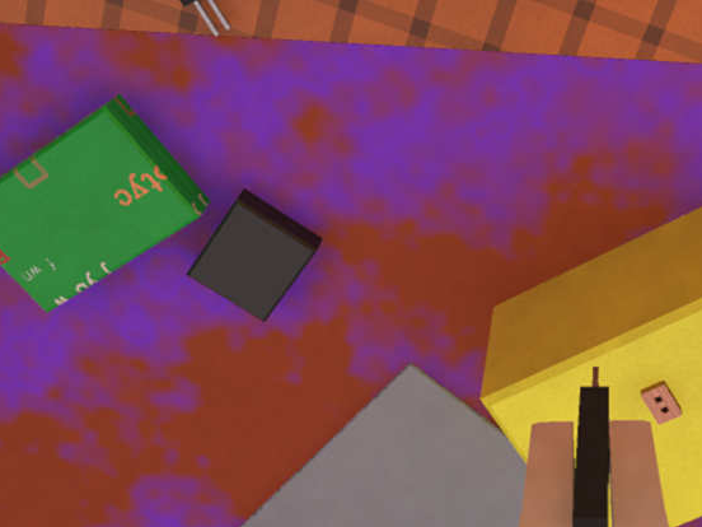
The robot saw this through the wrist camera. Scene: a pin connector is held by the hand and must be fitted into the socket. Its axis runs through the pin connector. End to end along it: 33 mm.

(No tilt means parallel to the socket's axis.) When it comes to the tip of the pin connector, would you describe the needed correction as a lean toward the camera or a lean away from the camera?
Toward

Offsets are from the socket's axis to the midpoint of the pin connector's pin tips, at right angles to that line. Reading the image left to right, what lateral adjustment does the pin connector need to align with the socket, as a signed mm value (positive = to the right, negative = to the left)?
+9.5 mm

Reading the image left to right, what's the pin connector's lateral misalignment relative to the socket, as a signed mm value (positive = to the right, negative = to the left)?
-9.5 mm

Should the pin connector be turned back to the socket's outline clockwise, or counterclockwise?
counterclockwise

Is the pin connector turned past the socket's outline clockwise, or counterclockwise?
clockwise

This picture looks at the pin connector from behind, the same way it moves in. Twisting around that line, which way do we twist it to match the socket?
Counterclockwise.

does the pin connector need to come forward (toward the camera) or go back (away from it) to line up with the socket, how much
back, 34.3 mm

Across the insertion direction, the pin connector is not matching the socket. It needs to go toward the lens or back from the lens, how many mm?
Back from the lens, 34.3 mm.
